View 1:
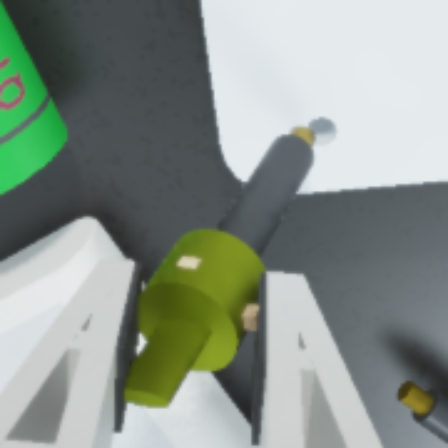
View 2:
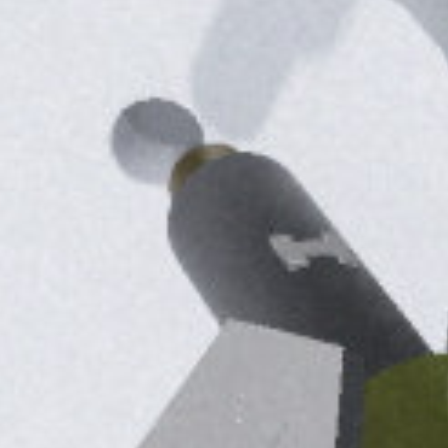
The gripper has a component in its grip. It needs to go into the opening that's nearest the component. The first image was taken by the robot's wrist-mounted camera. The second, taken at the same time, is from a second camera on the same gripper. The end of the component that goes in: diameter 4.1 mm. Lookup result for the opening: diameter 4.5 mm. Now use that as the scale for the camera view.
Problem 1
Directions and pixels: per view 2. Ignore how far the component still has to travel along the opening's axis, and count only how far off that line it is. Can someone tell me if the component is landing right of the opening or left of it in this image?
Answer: It's landing right of it.

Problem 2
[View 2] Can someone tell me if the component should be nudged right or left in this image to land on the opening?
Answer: It should be nudged left.

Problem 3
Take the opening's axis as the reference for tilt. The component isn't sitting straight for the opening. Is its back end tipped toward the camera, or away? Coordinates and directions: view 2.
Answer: Toward

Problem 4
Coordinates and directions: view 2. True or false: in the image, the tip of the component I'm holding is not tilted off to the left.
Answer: False
